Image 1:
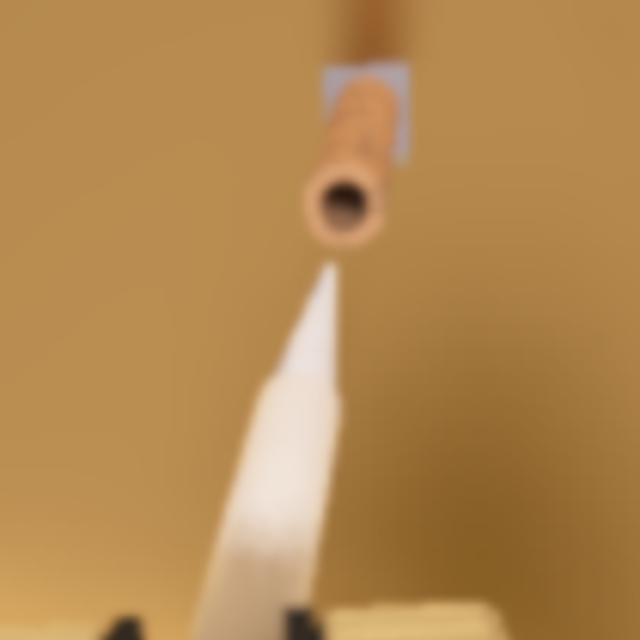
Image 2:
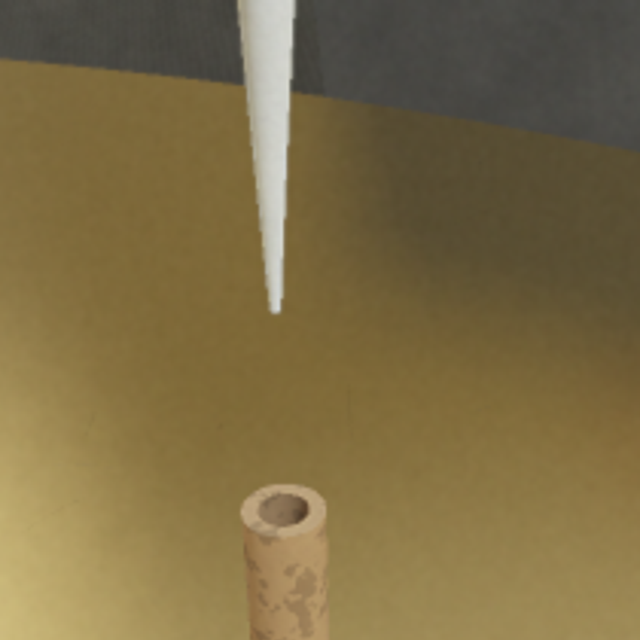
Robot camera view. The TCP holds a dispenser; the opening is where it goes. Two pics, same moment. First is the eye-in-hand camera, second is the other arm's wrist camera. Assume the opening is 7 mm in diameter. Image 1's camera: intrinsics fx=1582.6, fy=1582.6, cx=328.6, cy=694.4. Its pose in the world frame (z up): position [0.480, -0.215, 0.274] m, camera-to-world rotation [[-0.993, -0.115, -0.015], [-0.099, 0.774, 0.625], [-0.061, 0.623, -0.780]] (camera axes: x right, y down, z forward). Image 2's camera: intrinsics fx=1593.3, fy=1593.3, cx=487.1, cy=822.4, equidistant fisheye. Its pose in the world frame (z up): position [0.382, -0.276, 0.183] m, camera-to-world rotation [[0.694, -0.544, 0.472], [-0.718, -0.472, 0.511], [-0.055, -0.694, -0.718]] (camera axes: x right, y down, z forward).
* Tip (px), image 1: (330, 270)
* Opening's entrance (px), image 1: (344, 205)
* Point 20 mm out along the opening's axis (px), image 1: (335, 245)
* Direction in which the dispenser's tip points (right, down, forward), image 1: [0.07, -0.52, 0.85]
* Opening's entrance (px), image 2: (283, 510)
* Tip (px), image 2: (275, 309)
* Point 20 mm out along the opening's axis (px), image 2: (278, 385)
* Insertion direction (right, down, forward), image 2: [-0.05, 0.64, 0.77]
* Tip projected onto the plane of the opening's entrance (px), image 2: (283, 510)
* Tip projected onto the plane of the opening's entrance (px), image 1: (345, 204)
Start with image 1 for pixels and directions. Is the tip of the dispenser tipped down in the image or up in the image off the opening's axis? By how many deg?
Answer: 0°
